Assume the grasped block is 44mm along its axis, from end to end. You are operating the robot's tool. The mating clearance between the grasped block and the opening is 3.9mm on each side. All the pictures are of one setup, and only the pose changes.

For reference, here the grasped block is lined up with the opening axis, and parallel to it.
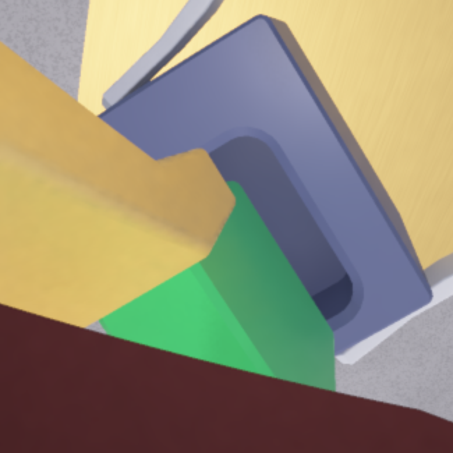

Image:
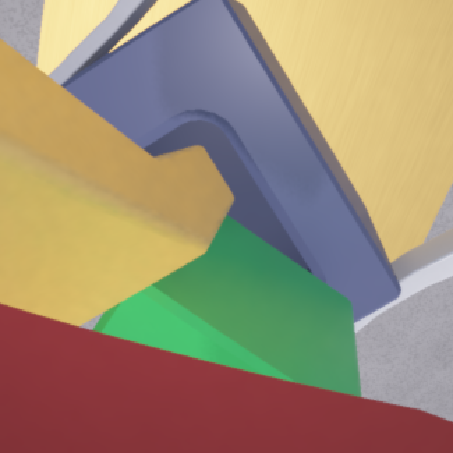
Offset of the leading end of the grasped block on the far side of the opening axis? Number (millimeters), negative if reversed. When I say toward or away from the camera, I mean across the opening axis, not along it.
2.5
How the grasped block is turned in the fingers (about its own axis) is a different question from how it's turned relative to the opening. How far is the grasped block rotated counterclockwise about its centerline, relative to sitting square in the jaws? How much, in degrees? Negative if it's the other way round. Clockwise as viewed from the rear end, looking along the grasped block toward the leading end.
23
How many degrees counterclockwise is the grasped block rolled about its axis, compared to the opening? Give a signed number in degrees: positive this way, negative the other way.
23
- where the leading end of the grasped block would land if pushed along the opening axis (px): [255, 260]

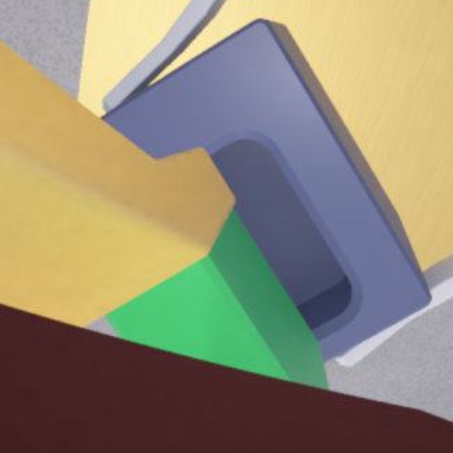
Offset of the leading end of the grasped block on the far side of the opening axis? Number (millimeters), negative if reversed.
2.1
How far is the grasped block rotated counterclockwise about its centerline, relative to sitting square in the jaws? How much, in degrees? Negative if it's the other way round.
0
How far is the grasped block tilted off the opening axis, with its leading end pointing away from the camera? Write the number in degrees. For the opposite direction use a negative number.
5
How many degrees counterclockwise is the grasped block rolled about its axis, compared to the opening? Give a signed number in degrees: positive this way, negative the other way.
0
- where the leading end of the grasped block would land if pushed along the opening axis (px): [250, 255]

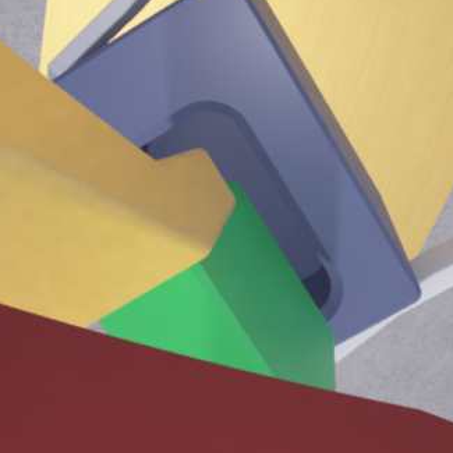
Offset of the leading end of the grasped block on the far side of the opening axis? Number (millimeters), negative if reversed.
5.1
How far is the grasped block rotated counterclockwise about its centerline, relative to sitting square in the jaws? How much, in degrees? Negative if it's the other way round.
0
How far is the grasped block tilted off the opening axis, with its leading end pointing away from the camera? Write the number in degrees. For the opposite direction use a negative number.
2
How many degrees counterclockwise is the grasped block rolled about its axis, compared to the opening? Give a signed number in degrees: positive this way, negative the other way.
1
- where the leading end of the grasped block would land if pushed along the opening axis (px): [253, 271]

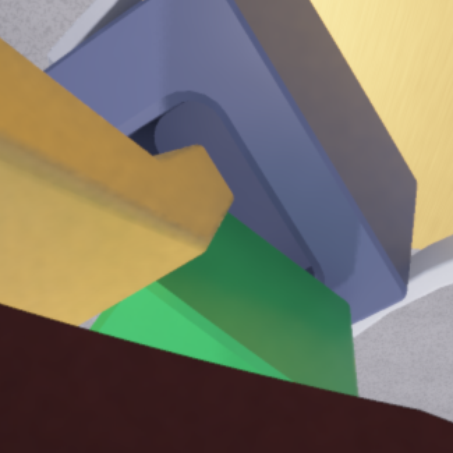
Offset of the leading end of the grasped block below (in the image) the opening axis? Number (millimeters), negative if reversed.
7.5
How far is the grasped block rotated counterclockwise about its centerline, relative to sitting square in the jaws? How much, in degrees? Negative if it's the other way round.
21
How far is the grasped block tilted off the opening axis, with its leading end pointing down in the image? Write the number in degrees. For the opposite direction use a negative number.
5
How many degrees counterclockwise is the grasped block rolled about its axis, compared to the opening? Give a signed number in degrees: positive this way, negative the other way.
21
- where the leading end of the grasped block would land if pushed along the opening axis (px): [257, 270]

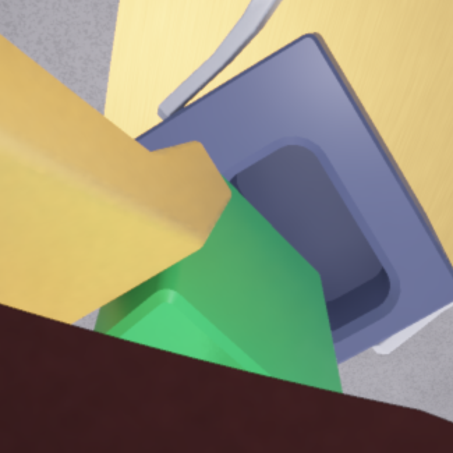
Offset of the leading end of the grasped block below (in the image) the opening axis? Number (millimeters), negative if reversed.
-10.9
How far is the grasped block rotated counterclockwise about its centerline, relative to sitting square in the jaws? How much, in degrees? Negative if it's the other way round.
9
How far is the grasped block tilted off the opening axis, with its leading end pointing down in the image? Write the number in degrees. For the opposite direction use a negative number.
-11
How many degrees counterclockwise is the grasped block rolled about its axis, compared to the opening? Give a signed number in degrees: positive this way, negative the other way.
9
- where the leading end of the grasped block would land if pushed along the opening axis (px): [251, 192]

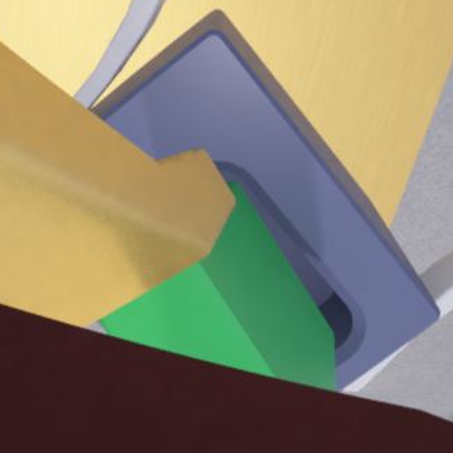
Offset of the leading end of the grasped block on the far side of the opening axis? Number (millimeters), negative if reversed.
-2.6
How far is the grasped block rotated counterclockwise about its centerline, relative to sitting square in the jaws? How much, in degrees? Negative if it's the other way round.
0
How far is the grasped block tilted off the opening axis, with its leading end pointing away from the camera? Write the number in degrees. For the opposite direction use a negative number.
5
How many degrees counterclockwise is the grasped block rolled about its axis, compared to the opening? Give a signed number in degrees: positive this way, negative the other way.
-6
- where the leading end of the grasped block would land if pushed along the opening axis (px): [252, 273]
